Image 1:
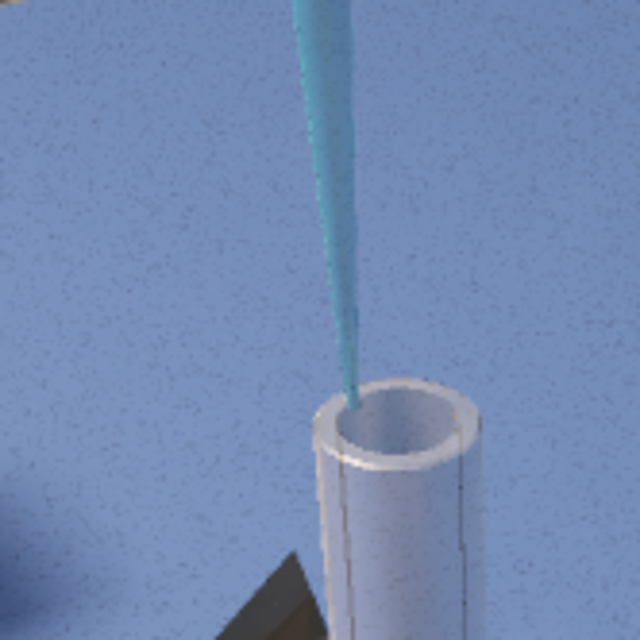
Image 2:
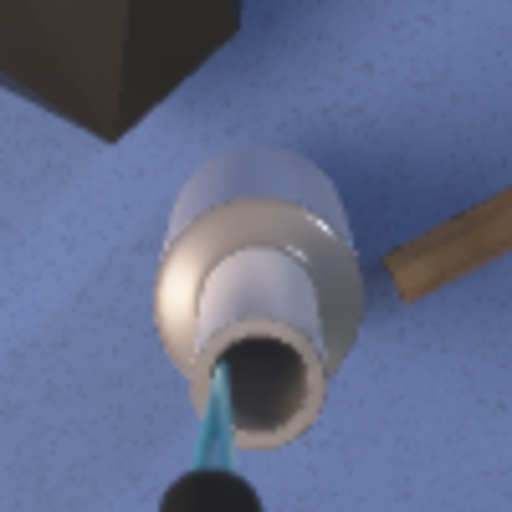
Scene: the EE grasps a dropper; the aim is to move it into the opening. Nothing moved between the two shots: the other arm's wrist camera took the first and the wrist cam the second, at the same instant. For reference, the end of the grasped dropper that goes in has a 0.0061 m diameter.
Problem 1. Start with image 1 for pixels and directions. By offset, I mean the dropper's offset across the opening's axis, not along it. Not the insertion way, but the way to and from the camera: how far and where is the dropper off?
2.4 mm too far from the camera
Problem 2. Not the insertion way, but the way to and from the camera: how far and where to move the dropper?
2.4 mm closer to the camera
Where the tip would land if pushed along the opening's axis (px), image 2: (222, 366)
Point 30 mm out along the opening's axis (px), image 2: (259, 443)
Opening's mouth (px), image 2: (258, 384)
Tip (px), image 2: (222, 366)
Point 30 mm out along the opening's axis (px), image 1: (382, 124)
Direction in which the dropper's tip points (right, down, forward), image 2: [0.06, -0.37, 0.93]
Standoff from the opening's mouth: 0.2 mm
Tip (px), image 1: (353, 407)
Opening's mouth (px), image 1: (398, 420)
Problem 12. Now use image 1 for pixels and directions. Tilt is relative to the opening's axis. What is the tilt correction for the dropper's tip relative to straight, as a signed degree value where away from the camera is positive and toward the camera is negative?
-4°
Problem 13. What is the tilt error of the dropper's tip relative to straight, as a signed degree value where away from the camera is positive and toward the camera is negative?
+4°
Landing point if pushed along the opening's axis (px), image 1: (353, 409)
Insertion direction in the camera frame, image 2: [0.06, -0.30, 0.95]
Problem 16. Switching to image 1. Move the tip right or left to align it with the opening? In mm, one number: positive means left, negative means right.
-4.2
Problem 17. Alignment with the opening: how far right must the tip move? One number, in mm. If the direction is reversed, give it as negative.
4.2
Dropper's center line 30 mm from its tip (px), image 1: (331, 123)
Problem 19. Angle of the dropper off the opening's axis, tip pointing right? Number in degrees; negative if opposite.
1
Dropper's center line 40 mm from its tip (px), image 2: (214, 472)
